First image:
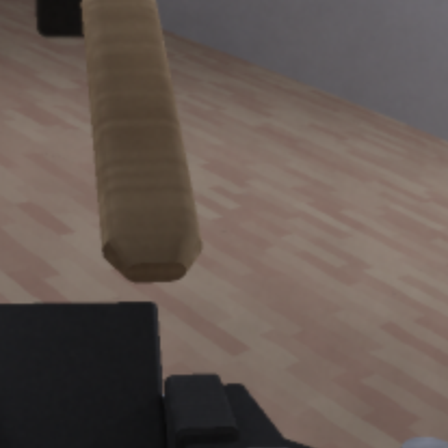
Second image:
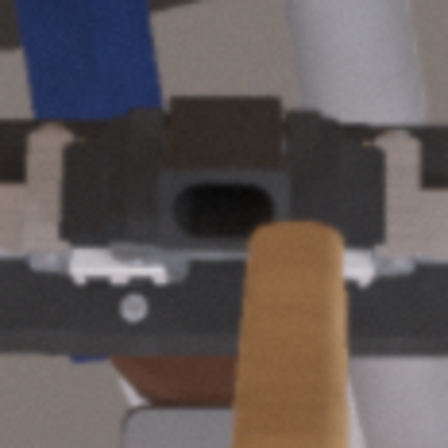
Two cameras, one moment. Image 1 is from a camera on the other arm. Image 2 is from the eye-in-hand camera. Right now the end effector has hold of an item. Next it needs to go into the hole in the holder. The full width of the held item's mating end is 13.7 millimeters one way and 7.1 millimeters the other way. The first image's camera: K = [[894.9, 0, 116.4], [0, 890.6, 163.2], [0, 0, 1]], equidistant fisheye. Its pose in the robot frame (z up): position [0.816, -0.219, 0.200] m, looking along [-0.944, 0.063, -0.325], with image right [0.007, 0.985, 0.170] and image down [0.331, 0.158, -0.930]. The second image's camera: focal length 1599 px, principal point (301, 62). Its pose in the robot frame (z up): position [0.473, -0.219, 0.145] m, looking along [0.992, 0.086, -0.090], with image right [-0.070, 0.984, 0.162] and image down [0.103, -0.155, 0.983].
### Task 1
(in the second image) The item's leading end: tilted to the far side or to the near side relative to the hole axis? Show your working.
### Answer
If it were straight, the item would be seen about 23° from end-on
It's seen about 26° from end-on
Its tail end leans 26 - 23 = 3° to the far side, so its leading end points to the near side
Final answer: near side
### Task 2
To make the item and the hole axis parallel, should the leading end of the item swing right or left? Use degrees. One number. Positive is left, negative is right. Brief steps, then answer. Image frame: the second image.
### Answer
Leading end at (296, 235)
50 mm back along its center line: (291, 417)
If it were straight, that would be at (312, 397)
The difference has a component of 22.3 px left
At about 8.48 px/mm, that's 22.3 / 8.48 = 2.6 mm
Its tail end leans asin(2.6 / 50) = 3° that way, so its leading end points right
Final answer: +3
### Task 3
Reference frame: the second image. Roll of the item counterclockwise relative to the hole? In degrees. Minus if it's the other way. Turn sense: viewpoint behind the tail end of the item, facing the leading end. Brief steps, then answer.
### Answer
Across its leading end, its midline runs from (268, 235) to (324, 235)
Matched to the hole, that would run from (268, 234) to (324, 236)
So it's rolled about 2° counterclockwise
Final answer: +2
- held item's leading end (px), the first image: (155, 272)
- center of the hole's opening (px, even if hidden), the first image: (74, 337)
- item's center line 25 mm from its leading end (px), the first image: (138, 143)
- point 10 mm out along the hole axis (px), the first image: (74, 276)
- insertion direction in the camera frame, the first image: [0.03, 0.66, -0.75]
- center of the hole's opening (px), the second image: (224, 211)
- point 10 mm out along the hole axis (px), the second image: (223, 236)
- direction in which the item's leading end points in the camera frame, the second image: [0.01, -0.33, 0.94]
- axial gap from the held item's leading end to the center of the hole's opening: 11.1 mm
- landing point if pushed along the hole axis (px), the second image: (293, 207)
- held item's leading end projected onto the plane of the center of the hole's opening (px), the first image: (161, 339)
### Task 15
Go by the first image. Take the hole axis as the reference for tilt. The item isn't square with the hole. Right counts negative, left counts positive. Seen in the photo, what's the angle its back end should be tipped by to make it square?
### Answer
-3°
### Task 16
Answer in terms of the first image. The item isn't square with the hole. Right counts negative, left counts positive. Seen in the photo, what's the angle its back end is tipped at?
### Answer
3°
